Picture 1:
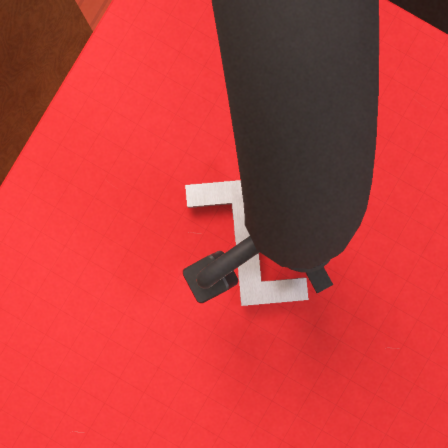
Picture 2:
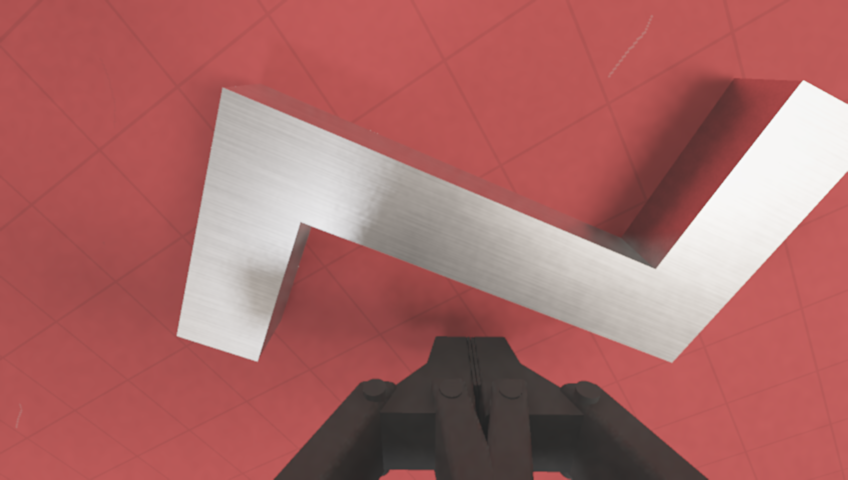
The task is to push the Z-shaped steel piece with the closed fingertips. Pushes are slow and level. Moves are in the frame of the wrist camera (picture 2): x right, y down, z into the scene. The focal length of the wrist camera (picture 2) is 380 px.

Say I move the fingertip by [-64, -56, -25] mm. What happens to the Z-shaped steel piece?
It slides, and turns clockwise by about 25° (seen from above).

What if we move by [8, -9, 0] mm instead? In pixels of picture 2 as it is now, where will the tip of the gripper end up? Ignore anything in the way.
[498, 326]

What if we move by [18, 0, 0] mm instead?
[537, 362]
